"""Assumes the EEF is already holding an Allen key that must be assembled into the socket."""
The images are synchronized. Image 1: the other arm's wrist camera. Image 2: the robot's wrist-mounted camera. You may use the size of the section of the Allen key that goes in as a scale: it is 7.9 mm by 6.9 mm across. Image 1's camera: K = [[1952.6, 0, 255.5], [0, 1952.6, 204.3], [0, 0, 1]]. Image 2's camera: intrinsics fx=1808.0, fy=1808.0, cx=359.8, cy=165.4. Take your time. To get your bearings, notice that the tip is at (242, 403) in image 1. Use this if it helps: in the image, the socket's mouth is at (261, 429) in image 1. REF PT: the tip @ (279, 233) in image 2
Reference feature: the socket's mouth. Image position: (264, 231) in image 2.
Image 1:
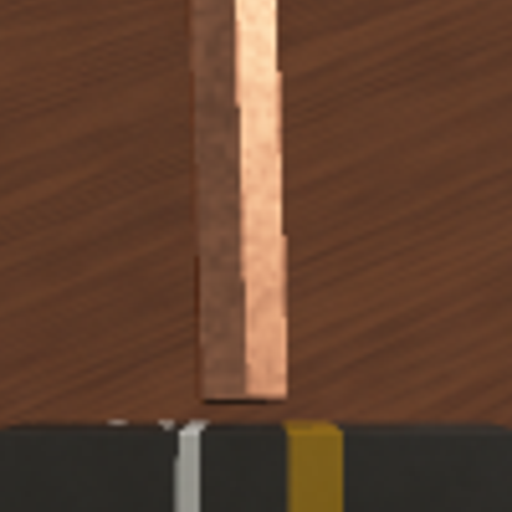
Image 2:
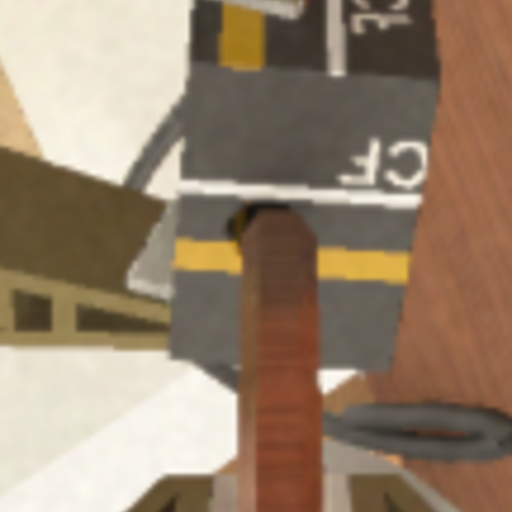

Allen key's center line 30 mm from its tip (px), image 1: (231, 36)
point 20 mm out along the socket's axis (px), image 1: (261, 180)
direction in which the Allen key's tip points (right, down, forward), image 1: [0.03, 1.00, -0.08]
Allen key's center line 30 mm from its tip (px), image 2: (279, 440)
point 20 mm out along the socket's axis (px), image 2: (263, 364)
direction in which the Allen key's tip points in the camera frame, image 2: [-0.04, -0.61, 0.79]
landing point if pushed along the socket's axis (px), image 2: (279, 221)
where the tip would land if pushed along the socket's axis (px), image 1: (242, 428)

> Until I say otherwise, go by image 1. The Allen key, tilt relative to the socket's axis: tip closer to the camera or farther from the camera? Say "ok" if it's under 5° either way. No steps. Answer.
ok

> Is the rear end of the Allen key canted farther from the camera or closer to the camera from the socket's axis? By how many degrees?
0°

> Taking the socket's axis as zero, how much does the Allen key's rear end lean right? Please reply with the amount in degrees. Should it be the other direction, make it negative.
-2

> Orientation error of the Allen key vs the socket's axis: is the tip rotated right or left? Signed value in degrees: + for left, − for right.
-2

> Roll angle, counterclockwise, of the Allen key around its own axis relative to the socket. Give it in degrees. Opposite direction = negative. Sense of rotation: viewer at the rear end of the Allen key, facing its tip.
7

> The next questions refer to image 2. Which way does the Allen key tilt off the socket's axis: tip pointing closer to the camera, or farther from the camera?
farther

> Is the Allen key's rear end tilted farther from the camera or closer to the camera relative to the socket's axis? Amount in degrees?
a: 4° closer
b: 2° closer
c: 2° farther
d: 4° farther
b

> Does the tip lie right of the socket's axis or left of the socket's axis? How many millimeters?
right, 2 mm
